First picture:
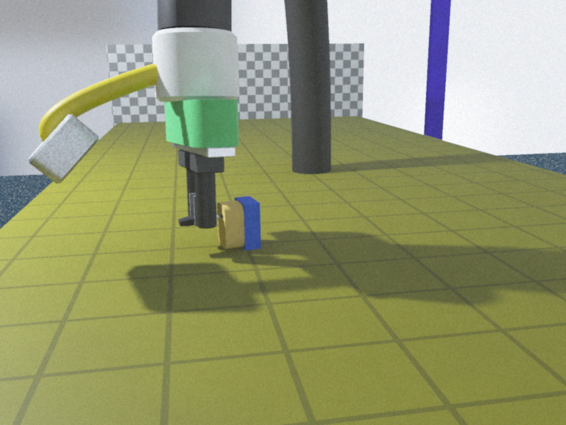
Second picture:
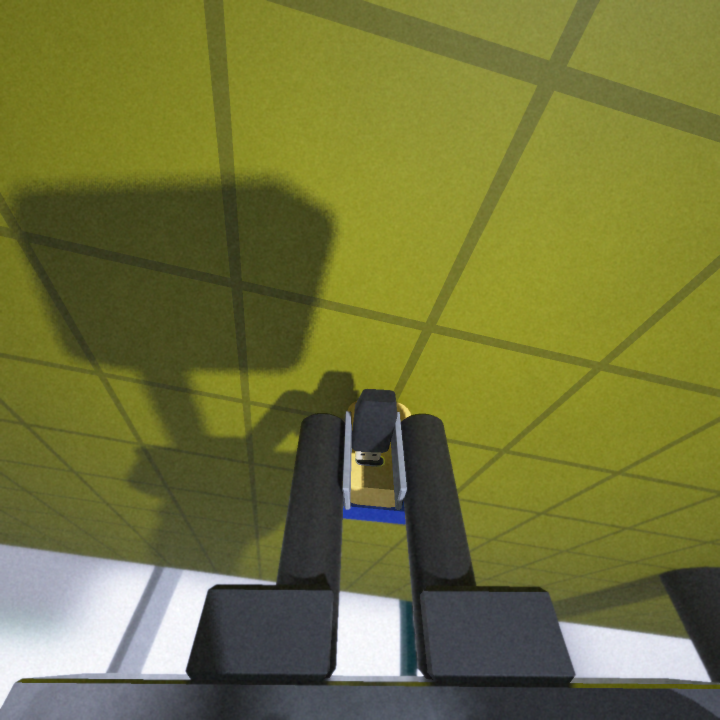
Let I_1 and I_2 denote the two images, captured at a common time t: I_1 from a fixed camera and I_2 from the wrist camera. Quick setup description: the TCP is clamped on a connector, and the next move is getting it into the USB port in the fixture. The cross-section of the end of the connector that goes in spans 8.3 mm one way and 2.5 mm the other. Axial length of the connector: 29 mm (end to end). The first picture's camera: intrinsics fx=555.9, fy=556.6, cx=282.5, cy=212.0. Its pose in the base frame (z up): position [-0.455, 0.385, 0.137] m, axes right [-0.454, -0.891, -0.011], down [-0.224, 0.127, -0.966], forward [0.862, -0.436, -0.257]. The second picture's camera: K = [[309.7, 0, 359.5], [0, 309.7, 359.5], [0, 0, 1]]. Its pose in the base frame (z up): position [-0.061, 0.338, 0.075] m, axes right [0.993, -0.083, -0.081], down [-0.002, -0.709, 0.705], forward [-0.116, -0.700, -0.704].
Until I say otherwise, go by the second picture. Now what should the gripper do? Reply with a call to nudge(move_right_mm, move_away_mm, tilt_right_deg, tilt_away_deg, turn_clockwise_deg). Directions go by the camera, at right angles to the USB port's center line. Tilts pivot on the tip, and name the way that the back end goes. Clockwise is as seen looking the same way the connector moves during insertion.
nudge(0.9, 0.5, -3, -4, 4)
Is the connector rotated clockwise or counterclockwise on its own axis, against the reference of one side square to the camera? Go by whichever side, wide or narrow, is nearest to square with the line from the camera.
counterclockwise
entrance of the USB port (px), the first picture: [221, 216]
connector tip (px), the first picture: [218, 216]
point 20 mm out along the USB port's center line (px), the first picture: [195, 219]
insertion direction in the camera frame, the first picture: [0.94, -0.10, 0.34]
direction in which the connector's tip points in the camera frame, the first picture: [0.95, -0.16, 0.27]
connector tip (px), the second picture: [367, 456]
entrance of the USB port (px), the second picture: [370, 460]
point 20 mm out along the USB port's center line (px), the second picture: [373, 426]
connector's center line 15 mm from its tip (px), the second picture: [372, 428]
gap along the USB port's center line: 0.3 cm
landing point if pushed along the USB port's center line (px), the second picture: [367, 461]
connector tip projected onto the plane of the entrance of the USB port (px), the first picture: [222, 215]
